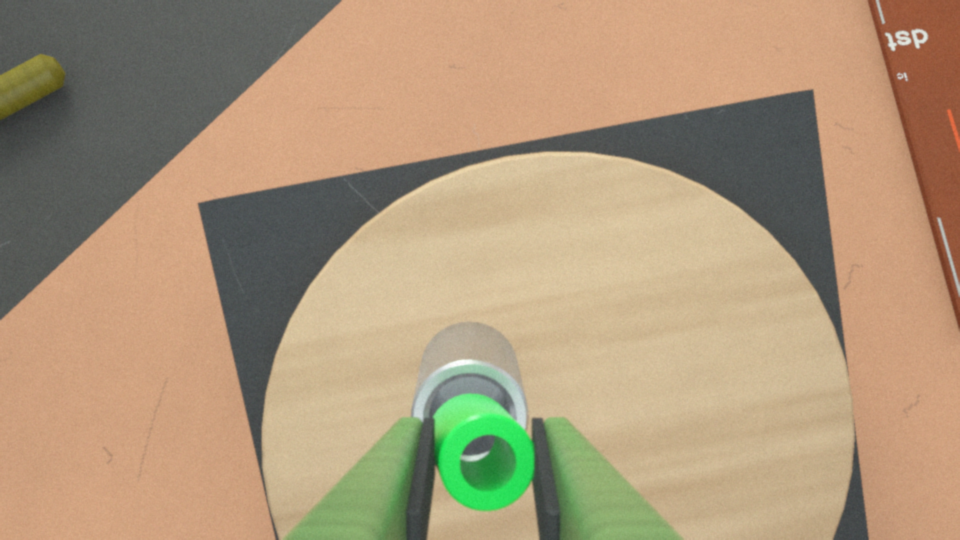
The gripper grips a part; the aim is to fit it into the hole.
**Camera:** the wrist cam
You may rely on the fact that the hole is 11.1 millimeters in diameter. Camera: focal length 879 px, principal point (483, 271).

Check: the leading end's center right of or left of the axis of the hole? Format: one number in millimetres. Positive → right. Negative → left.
0.1
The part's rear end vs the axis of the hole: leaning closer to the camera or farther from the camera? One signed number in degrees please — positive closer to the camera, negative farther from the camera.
8
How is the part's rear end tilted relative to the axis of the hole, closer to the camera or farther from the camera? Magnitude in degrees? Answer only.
8° closer
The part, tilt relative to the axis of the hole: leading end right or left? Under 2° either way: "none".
Left
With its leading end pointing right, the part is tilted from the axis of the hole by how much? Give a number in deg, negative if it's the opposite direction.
-7
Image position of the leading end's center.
(470, 436)
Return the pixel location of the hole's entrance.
(469, 418)
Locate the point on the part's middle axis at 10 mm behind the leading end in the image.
(481, 452)
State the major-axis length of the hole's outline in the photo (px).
82
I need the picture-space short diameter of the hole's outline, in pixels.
79
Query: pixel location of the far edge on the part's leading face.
(471, 478)
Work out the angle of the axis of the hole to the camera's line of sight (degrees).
18
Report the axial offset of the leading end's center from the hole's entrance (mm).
7.1
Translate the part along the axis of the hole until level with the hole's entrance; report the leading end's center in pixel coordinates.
(470, 418)
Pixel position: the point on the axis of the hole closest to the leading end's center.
(470, 436)
